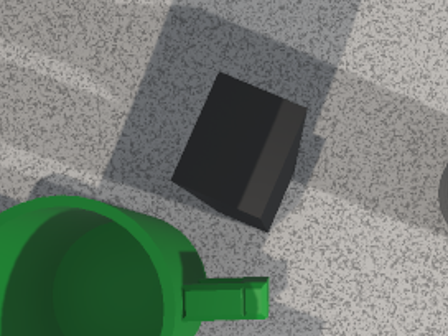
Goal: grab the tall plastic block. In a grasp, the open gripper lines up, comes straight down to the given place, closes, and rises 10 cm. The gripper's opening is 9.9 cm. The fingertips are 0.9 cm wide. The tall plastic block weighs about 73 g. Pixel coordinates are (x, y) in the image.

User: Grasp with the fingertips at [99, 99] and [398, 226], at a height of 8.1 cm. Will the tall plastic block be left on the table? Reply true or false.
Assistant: false
